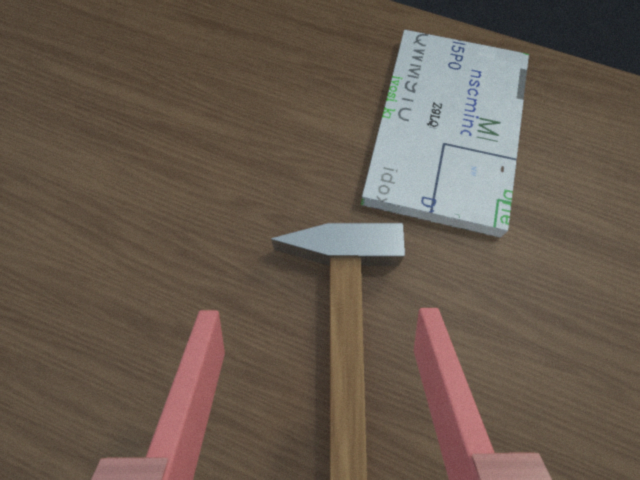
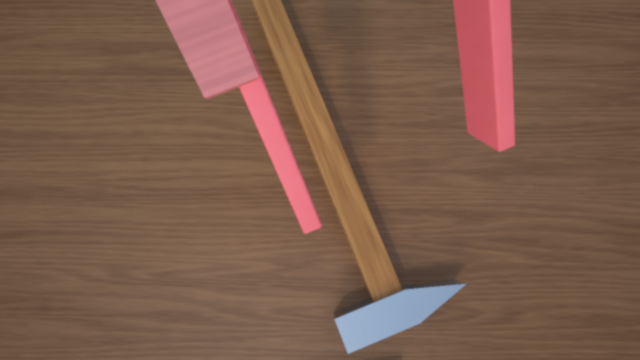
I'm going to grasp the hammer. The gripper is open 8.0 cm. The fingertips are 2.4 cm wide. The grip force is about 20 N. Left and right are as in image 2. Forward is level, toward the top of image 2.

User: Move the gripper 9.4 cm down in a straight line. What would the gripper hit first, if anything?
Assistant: The table
